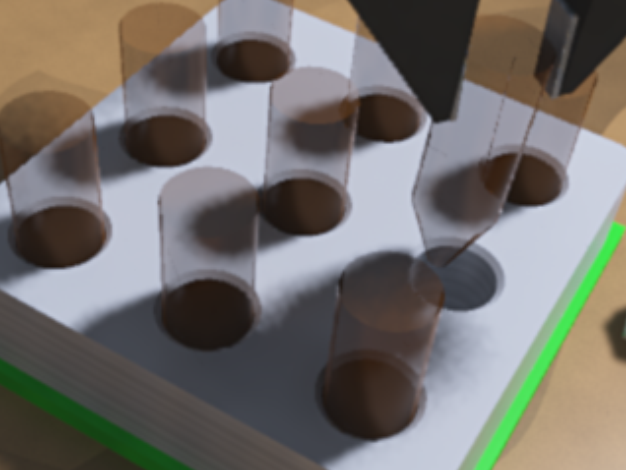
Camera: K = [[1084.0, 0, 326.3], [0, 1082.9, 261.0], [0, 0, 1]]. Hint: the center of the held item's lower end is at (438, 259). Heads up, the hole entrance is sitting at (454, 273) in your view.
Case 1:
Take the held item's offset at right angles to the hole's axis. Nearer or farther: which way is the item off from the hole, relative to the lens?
Farther
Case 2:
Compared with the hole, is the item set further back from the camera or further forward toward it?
Further back
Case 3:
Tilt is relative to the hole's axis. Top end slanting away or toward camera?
away
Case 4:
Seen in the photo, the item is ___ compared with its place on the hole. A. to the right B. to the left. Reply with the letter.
B
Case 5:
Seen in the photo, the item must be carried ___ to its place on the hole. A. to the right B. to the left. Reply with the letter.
A
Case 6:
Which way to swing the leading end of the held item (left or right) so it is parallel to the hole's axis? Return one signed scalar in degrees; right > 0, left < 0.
+3
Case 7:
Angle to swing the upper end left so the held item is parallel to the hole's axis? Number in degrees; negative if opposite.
+3
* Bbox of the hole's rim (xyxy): [411, 241, 498, 307]
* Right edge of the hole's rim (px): (498, 284)
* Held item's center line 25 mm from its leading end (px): (462, 181)
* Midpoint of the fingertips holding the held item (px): (495, 98)
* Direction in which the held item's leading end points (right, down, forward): [-0.14, 0.69, 0.71]
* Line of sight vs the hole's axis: 43°
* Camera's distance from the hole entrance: 25.9 cm
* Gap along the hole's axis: 1.5 mm
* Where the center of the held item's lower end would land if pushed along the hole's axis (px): (437, 263)
